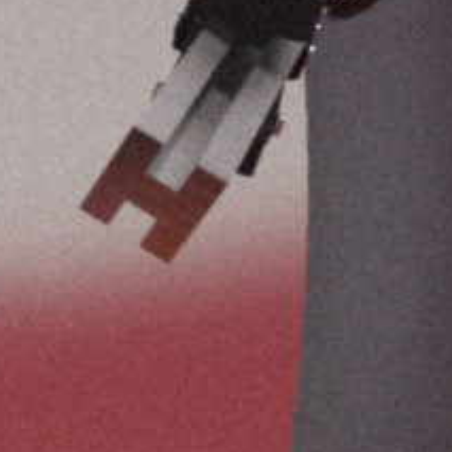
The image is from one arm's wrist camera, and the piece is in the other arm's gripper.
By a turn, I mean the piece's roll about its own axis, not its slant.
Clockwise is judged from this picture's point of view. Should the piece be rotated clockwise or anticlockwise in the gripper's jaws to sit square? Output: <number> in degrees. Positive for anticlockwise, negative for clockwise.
15

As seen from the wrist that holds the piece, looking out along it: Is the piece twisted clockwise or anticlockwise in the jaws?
Anticlockwise

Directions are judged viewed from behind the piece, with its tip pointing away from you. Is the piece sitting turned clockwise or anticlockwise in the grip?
Anticlockwise
